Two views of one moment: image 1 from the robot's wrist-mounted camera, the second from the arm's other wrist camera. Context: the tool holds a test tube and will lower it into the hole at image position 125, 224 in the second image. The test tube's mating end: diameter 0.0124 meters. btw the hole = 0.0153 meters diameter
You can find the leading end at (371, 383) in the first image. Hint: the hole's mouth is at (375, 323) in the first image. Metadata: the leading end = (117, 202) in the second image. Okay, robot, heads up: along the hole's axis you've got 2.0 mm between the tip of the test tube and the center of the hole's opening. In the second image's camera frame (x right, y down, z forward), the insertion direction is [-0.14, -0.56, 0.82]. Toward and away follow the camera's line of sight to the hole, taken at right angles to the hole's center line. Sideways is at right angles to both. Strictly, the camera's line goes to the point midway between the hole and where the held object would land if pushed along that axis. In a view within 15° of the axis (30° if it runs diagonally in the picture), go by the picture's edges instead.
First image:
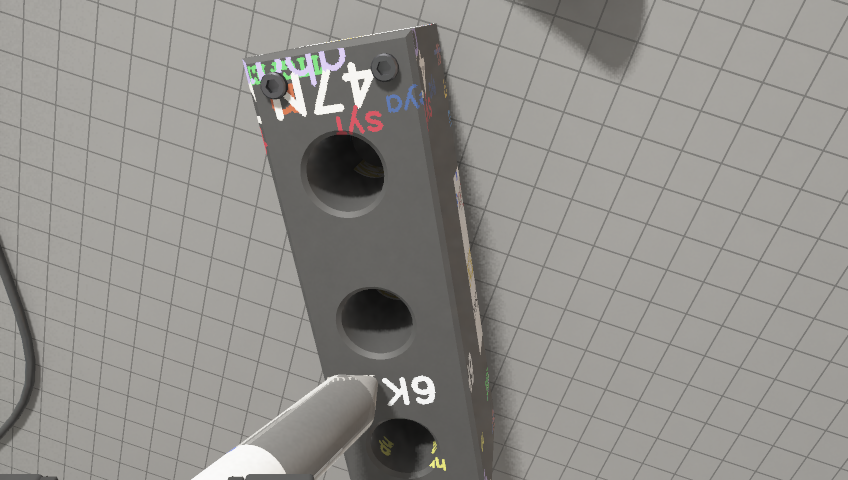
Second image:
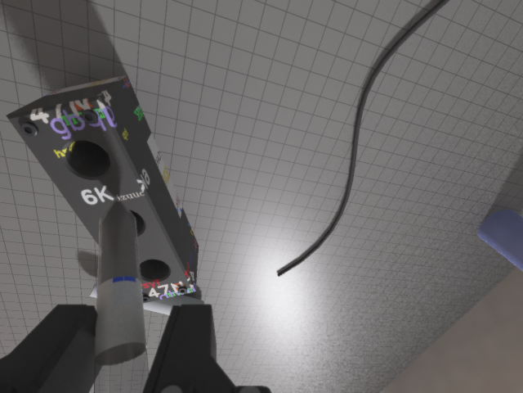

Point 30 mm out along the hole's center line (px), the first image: (336, 415)
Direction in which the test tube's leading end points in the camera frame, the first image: [0.36, -0.16, 0.92]
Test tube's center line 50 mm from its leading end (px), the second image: (120, 318)
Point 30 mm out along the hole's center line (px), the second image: (102, 278)
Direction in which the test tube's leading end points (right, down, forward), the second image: [-0.36, -0.67, 0.65]
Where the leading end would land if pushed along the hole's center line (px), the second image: (118, 199)
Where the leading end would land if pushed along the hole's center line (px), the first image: (373, 377)
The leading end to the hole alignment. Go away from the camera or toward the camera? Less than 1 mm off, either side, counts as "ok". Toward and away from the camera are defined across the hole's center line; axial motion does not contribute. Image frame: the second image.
Away
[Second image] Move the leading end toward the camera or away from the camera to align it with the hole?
Away
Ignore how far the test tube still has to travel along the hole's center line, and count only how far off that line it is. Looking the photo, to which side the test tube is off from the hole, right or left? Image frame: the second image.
Left
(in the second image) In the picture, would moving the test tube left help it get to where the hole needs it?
No
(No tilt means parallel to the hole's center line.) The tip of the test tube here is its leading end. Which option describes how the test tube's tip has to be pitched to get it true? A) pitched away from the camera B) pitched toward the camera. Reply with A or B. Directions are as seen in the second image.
A
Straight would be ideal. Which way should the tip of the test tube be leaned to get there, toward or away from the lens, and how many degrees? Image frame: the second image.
Away from the lens, 2°
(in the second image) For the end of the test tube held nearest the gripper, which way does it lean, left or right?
right
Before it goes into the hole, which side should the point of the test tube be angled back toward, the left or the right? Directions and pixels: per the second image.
It should be angled back toward the right.
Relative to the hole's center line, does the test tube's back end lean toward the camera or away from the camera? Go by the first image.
Toward
